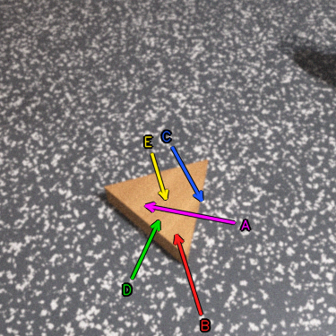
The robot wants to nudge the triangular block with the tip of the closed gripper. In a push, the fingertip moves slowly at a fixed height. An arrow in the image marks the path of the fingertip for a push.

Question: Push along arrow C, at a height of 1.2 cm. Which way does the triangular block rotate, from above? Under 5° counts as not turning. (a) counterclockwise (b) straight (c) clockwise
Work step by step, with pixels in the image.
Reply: The push goes from (172, 147) to (201, 199).
In the image, it goes mostly down.
The center of mass is at (166, 204).
The push's line passes right of the center of mass.
Pushing down, right of the center of mass, turns it clockwise.
Answer: c
